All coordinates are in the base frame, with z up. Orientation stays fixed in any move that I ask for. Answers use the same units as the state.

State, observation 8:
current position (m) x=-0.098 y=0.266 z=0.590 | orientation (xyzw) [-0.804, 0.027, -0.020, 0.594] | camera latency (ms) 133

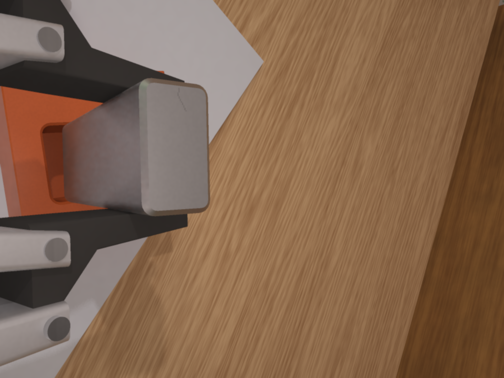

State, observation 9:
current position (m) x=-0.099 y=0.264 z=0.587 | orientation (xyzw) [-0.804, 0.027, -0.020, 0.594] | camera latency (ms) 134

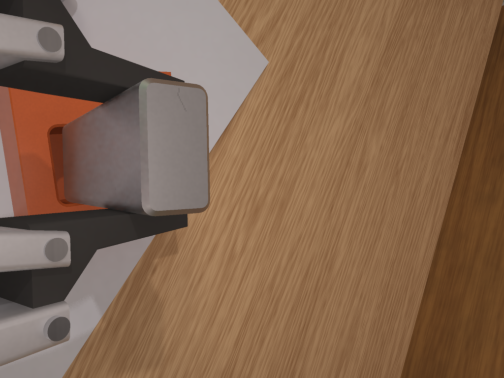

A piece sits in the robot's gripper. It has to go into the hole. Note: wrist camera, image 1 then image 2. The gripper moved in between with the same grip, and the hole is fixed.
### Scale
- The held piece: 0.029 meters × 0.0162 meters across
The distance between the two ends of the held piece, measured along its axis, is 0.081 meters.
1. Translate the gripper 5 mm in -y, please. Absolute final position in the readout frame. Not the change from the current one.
x=-0.099 y=0.259 z=0.587
